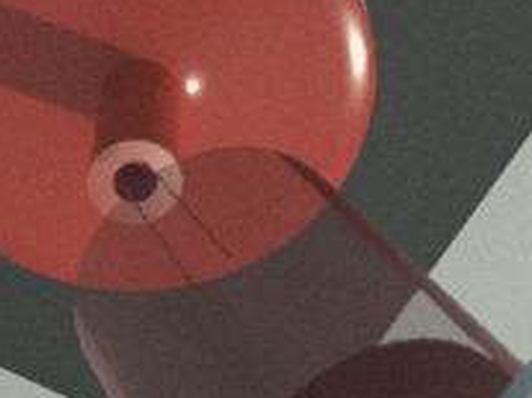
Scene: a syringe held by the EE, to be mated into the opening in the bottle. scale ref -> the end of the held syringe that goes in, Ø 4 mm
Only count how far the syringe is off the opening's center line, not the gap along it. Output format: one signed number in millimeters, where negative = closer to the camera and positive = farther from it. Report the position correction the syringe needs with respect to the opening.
2.6
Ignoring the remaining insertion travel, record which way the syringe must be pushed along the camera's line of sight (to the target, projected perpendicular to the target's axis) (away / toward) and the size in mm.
Away, 2.6 mm
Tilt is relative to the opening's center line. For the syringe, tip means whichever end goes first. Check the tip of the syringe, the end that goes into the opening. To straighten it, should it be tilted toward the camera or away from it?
Toward the camera
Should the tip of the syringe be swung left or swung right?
It should be swung right.
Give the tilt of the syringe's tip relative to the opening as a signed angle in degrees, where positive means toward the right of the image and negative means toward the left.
-18°
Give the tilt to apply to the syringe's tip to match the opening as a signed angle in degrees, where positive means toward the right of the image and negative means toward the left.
+18°
